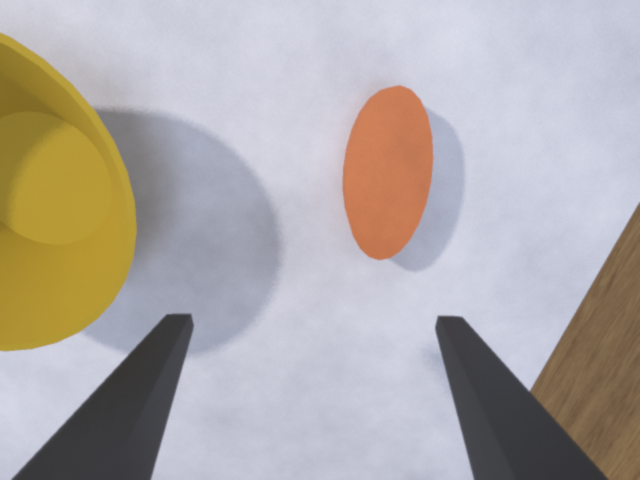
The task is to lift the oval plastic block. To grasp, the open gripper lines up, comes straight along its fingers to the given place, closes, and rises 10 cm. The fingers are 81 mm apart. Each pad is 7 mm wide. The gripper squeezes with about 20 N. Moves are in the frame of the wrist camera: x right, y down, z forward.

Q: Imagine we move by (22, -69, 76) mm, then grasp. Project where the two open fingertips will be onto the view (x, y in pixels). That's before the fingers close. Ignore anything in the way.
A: (280, 158) and (434, 159)

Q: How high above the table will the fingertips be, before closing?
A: 15 mm

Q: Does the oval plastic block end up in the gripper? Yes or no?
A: Yes
